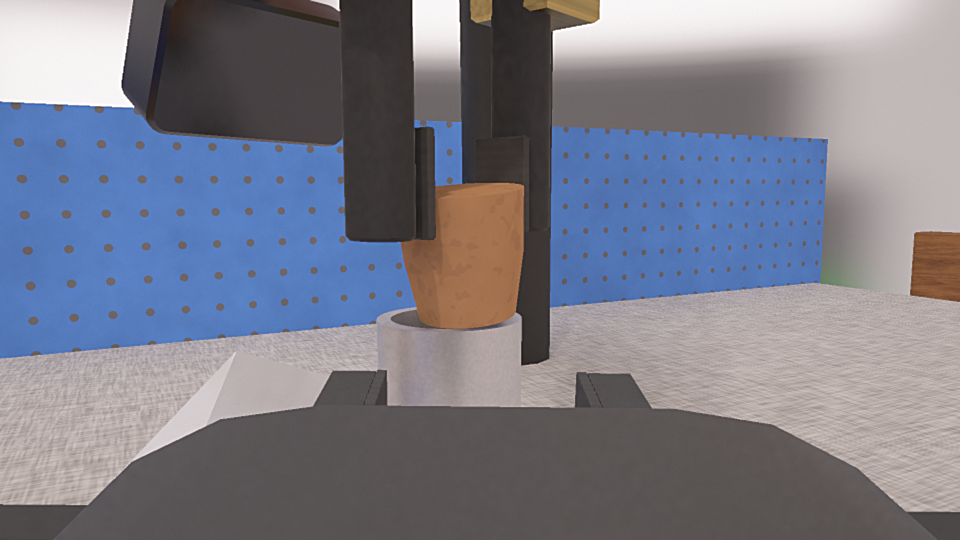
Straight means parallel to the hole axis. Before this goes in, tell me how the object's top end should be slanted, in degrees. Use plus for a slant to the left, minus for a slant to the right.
-4°
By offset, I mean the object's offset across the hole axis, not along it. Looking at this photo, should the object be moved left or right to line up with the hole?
It should be moved left.
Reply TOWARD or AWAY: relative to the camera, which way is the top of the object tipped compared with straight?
TOWARD
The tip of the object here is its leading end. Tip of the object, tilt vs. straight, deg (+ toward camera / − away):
-6°
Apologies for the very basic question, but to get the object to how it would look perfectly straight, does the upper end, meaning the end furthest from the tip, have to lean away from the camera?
Yes
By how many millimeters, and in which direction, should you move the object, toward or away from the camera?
4.1 mm away from the camera
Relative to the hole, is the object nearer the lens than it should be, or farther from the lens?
Nearer
